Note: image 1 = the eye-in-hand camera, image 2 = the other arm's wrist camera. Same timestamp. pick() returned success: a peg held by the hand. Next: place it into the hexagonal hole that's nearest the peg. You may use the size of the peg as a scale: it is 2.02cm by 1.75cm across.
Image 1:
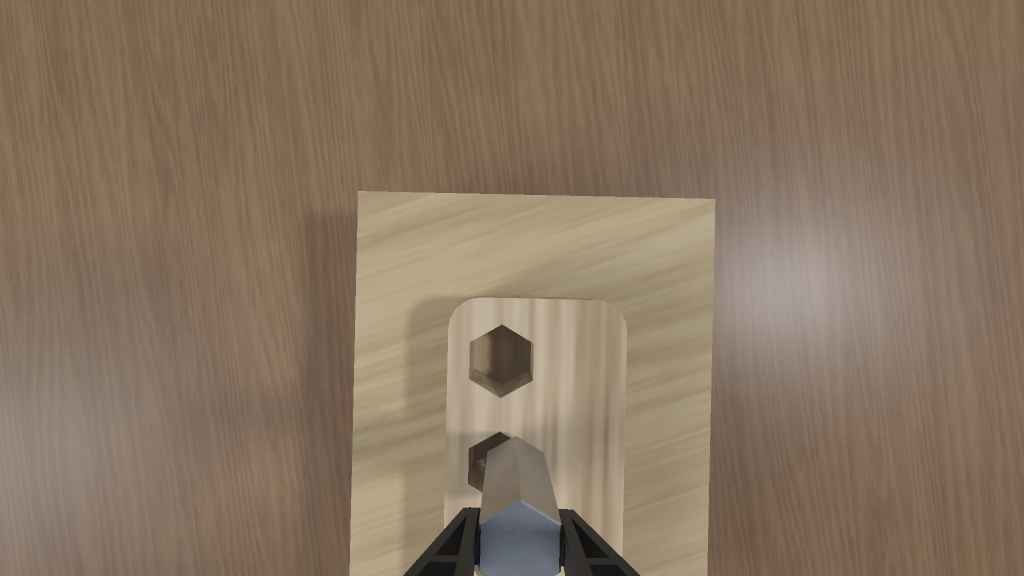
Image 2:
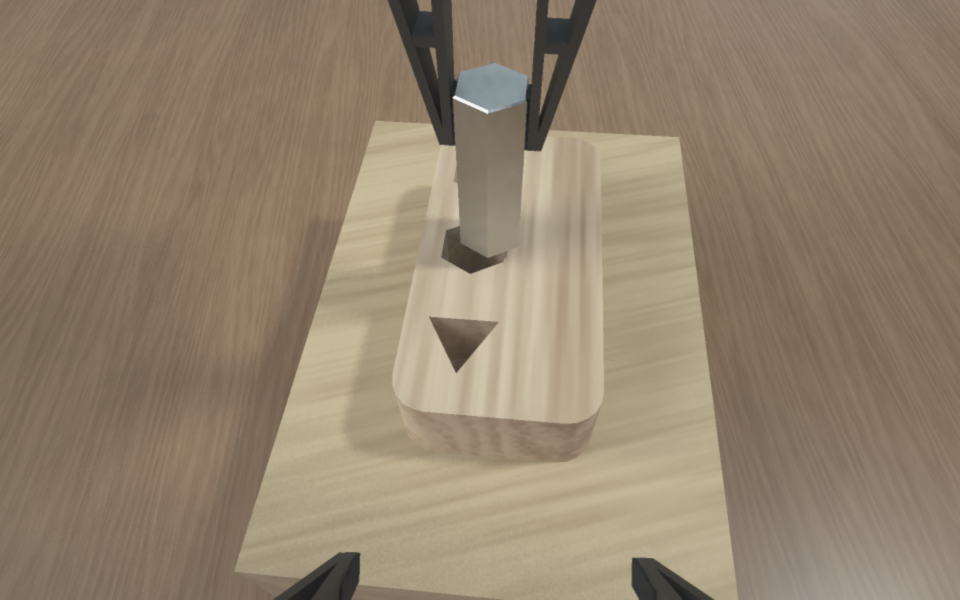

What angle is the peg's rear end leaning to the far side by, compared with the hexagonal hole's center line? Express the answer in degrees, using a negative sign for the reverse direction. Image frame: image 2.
1
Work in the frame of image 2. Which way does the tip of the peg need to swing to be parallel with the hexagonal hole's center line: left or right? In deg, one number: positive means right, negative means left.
1
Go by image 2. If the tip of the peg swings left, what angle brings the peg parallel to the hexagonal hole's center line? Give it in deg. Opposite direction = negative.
-1
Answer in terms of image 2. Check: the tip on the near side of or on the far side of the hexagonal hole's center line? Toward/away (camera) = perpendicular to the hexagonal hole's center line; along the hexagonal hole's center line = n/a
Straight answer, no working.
far side
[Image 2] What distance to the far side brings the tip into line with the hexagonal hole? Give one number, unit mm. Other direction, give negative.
-0.7
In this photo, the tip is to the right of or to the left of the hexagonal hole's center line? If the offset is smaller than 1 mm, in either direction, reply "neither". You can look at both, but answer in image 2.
right
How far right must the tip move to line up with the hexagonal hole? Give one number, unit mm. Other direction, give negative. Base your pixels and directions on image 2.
-5.2
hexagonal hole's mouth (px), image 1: (499, 466)
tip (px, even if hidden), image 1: (515, 468)
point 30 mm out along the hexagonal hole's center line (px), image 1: (496, 506)
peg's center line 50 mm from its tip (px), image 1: (519, 543)
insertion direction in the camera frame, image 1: [0.00, 0.00, 1.00]
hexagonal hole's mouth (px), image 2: (474, 245)
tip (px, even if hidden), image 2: (490, 233)
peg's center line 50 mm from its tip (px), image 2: (491, 93)
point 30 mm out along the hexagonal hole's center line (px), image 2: (471, 174)
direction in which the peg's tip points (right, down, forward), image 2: [0.00, 0.59, 0.80]
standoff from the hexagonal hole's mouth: 4.7 mm
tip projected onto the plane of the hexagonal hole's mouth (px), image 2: (490, 243)
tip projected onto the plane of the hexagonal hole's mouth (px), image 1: (515, 463)
